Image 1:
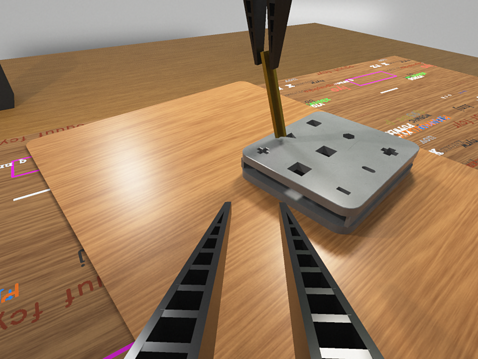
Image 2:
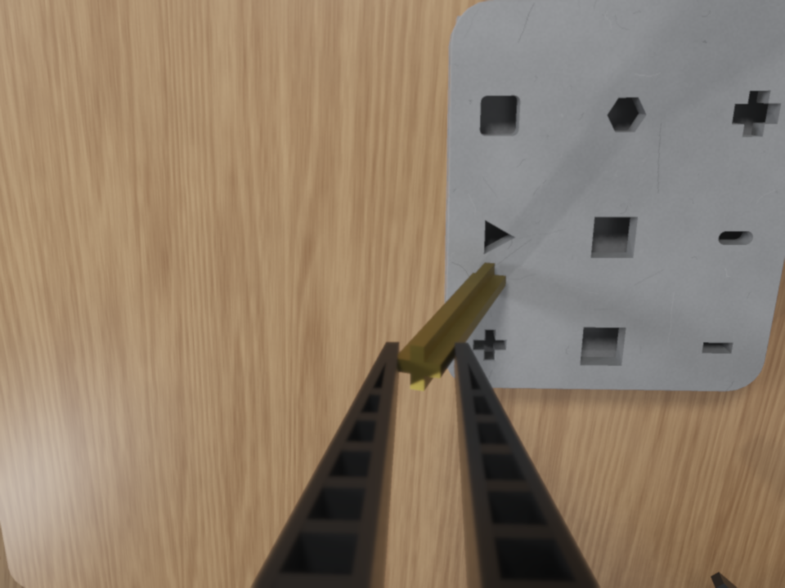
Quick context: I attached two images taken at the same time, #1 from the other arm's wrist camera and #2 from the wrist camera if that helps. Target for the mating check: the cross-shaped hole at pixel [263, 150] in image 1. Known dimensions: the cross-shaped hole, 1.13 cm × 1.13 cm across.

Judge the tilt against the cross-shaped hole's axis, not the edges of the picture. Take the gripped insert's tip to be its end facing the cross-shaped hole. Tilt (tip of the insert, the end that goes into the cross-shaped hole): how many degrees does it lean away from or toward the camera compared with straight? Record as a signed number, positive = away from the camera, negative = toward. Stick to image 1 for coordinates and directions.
-11°

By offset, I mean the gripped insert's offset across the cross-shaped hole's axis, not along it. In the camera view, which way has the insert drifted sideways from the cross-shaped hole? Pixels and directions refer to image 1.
To the right

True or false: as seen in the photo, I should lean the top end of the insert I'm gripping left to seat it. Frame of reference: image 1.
False

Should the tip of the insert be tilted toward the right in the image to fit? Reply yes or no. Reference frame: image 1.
no

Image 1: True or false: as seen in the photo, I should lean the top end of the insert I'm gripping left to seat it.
False

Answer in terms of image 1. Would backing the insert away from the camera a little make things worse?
Yes
